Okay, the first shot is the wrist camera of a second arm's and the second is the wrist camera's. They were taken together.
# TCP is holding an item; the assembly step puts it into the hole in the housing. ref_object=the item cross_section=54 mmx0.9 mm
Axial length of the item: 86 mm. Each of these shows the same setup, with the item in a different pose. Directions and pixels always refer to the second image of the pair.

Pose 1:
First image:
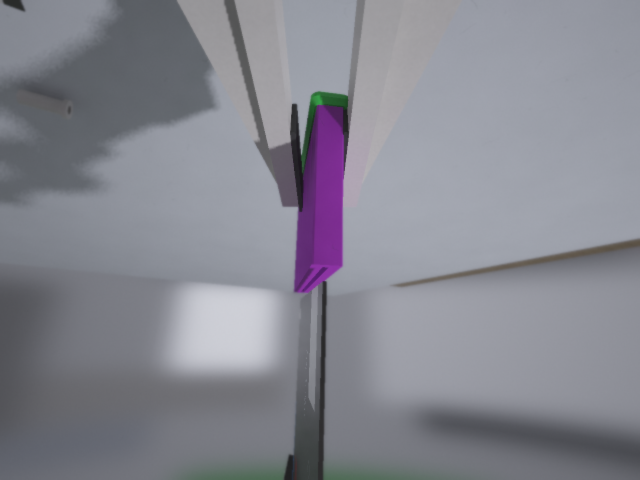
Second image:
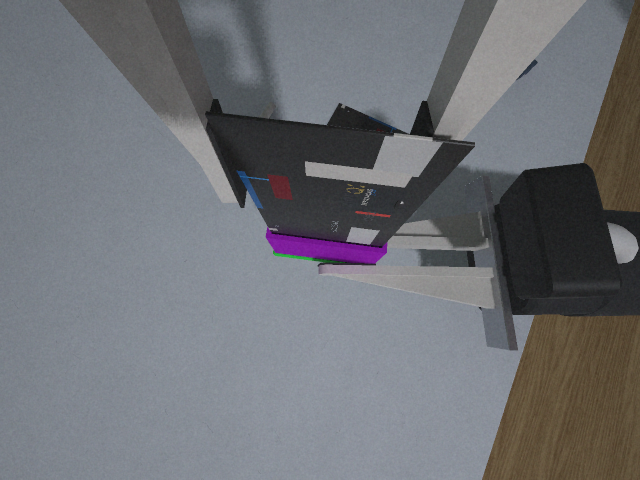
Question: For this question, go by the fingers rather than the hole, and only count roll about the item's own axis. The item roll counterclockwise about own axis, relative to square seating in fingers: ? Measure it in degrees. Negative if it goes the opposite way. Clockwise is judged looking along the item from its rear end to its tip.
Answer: -7.1
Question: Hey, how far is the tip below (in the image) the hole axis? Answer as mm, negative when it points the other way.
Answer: 0
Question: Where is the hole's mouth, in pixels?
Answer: [326, 239]
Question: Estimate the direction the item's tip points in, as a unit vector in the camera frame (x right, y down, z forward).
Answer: [0.00, 0.28, 0.96]

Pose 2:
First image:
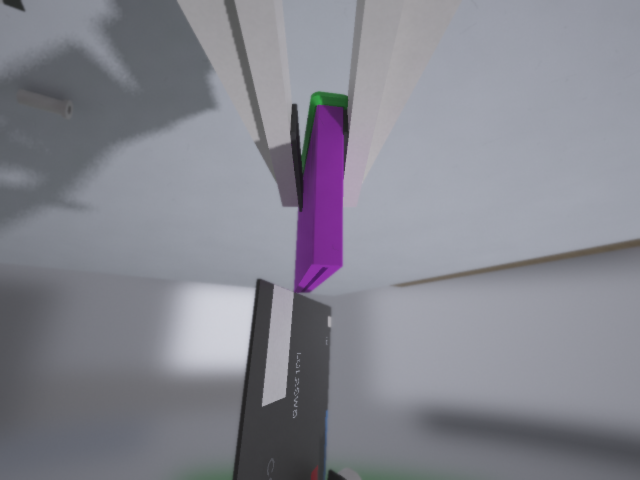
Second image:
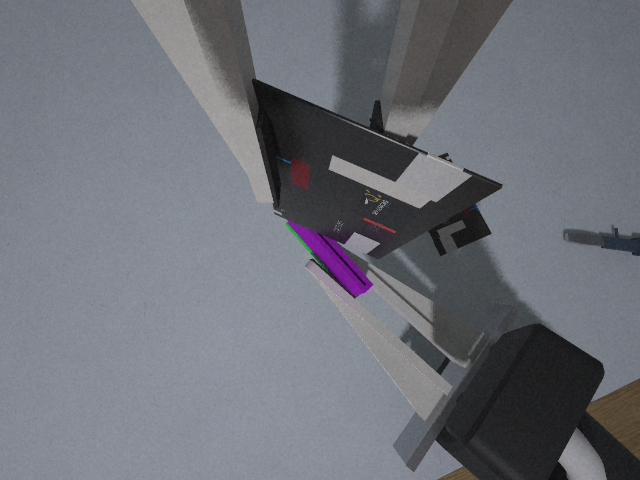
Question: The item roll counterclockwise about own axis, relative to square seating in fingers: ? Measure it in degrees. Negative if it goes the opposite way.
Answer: -22.5
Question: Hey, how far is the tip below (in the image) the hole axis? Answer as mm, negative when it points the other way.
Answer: -2
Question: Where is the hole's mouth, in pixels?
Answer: [327, 242]
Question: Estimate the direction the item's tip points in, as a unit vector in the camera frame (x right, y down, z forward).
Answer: [-0.09, 0.26, 0.96]

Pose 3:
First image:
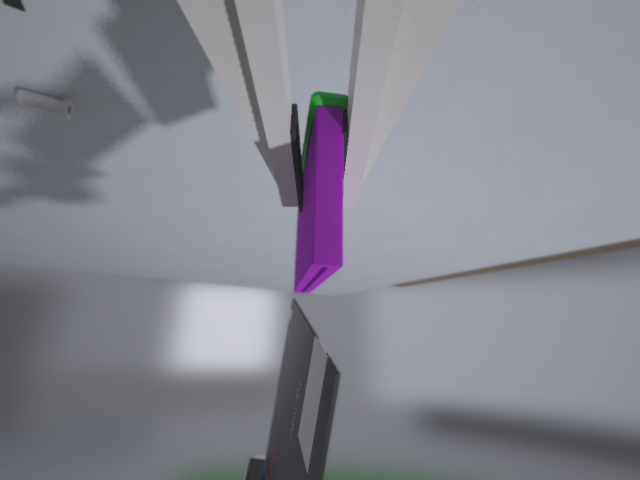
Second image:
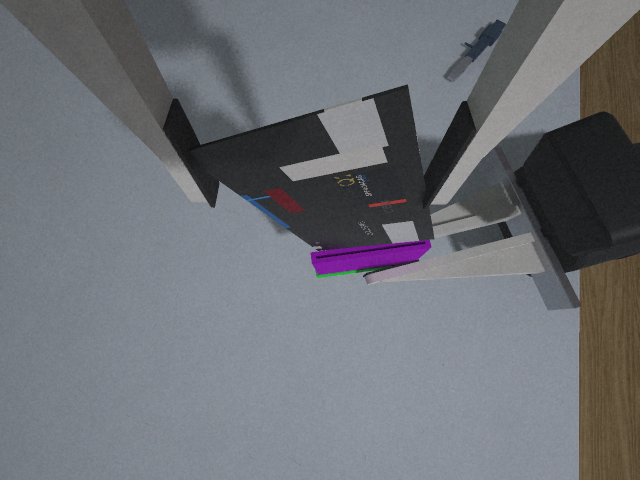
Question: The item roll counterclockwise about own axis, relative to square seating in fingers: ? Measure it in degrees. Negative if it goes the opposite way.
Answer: -1.0
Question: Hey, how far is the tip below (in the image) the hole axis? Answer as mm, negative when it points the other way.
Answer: 0
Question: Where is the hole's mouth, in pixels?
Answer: [370, 250]
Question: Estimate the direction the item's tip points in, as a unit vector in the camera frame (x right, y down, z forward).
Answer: [0.39, 0.34, 0.86]

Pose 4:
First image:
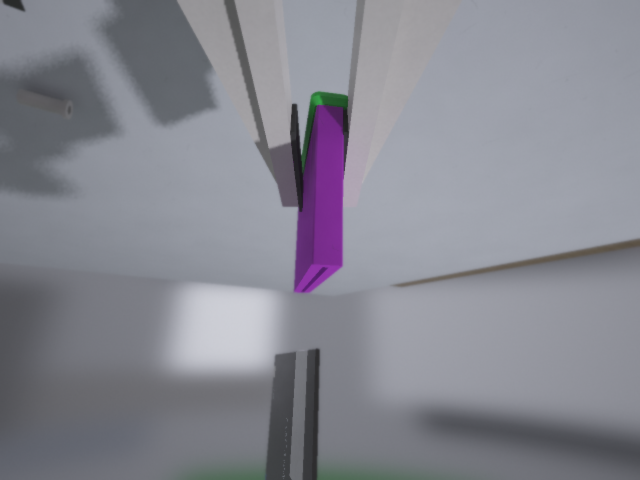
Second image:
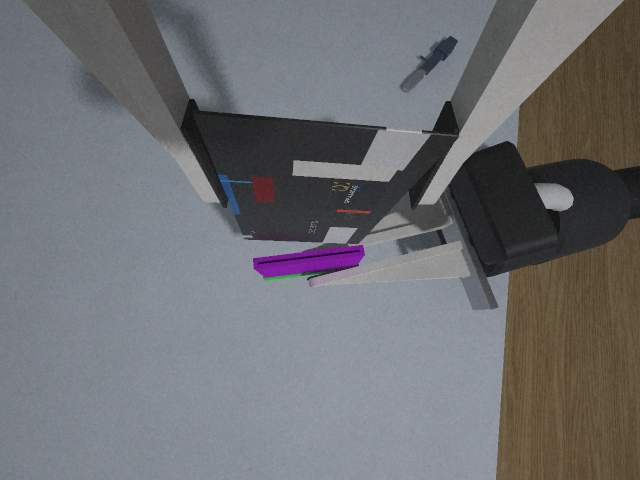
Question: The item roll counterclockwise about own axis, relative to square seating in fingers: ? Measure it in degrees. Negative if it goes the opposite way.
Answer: +0.1
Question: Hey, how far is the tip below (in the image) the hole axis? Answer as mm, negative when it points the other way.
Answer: -4
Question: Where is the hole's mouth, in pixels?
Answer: [309, 256]
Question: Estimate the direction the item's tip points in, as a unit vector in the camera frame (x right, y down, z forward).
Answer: [-0.13, 0.31, 0.94]
